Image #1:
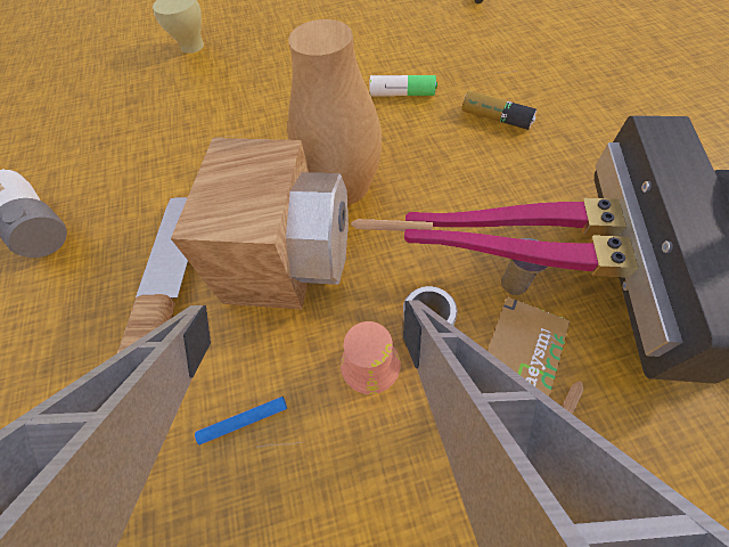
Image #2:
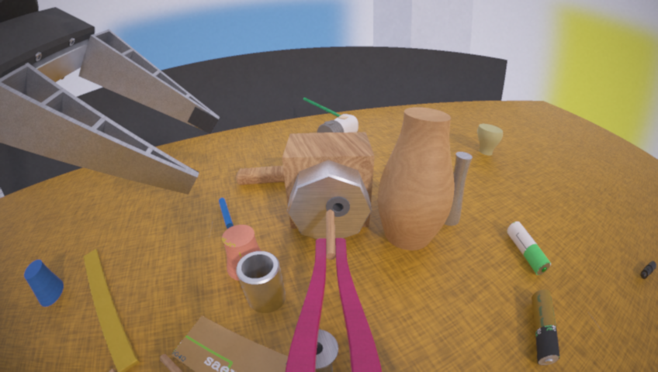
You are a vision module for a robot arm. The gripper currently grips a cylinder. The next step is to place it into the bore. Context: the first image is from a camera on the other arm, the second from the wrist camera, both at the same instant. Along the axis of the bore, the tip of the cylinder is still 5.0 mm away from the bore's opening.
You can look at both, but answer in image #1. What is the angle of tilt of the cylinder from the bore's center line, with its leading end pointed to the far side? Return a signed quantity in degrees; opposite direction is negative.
0
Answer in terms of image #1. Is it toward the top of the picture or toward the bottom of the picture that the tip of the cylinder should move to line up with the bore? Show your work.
Leading end at (351, 223), bore at (343, 216)
Gap along the axis ≈ 5.0 mm
Pushed straight in, it lands at (341, 223)
Its miss has a component of 6.5 px toward the bottom of the picture
Scale that way ≈ 1.95 px/mm
Offset = 6.5 / 1.95 = 3.3 mm
=> up
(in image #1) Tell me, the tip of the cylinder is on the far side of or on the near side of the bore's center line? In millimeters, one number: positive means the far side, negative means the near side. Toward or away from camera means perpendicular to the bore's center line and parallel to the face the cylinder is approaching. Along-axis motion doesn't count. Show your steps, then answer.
Image #1: leading end at (351, 223), bore at (343, 216)
Image #2: leading end at (330, 210), bore at (337, 207)
Let g be the gap along the axis, d the offset away from image #1's camera, and s the offset downward in image #1
s ≈ 3.3 mm
In image #1 it looks 4.3 mm out along the axis: 0.99 g + 0.15 d = 4.3
In image #2 it looks -5.2 mm across the axis (right is positive): 0.58 d - 0.82 s = -5.2
Solving: g = 5.0 mm, d = -4.3 mm
=> -4.3
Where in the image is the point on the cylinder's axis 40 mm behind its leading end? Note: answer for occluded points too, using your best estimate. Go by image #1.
(430, 227)
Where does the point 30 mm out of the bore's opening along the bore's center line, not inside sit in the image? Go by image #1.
(401, 219)
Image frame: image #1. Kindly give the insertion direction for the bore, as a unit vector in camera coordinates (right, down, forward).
[-0.99, -0.06, 0.09]
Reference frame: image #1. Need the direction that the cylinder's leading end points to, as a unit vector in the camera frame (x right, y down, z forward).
[-0.99, -0.06, 0.09]
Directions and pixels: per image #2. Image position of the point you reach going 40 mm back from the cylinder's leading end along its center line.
(330, 255)
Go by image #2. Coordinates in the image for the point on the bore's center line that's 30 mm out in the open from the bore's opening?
(339, 238)
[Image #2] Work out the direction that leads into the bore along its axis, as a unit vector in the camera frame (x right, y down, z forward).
[-0.01, -0.53, 0.85]
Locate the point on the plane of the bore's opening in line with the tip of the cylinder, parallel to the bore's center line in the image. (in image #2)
(329, 206)
